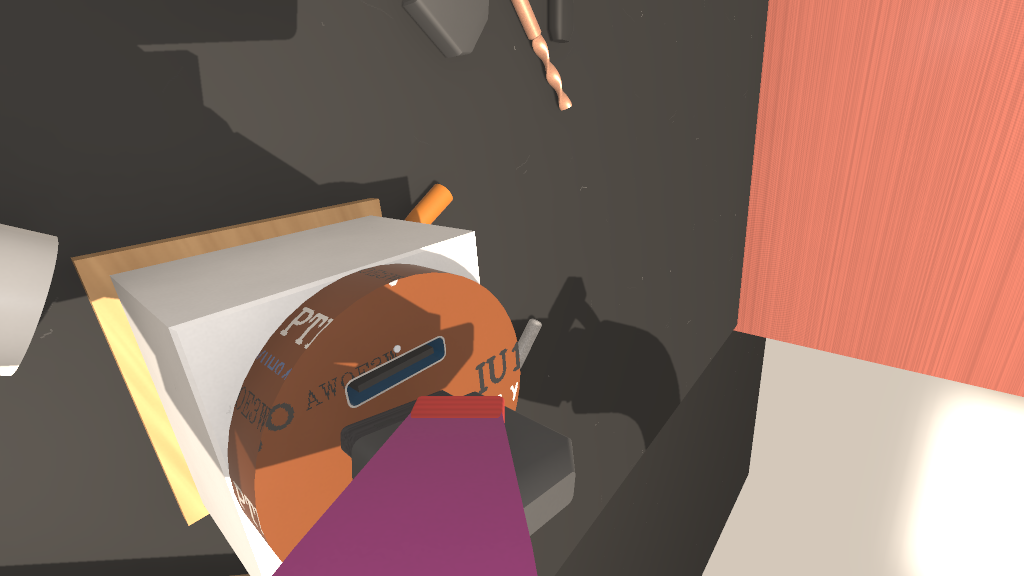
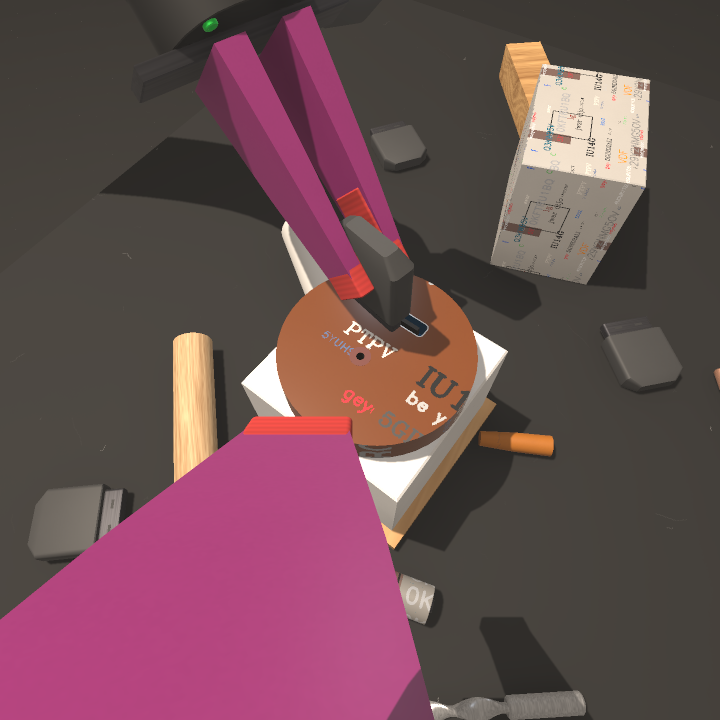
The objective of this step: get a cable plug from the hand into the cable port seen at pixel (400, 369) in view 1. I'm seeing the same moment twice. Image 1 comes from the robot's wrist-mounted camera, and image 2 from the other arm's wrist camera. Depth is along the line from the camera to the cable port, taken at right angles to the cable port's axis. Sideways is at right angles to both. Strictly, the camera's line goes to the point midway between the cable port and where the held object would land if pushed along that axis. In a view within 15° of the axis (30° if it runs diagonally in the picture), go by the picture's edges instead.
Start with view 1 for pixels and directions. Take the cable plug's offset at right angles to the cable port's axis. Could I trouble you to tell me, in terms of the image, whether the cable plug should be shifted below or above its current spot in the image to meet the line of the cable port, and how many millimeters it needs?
Above, 11.0 mm
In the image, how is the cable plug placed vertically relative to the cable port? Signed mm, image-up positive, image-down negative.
-11.0 mm
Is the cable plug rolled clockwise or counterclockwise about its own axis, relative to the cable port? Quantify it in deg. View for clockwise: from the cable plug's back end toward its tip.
clockwise, 11°
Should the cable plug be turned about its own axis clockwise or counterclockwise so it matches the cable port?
counterclockwise
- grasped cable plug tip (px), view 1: [397, 417]
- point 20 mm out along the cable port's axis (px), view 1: [449, 393]
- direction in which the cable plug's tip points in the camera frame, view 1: [-0.74, -0.19, 0.65]
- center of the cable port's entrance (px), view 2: [396, 314]
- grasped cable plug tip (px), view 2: [373, 308]
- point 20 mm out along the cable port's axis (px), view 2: [398, 289]
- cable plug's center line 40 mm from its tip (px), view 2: [371, 248]
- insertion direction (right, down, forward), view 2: [0.02, 0.48, 0.88]
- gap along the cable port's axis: 7.6 mm
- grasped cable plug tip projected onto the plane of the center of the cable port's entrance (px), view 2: [373, 317]
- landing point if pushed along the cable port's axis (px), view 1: [380, 407]
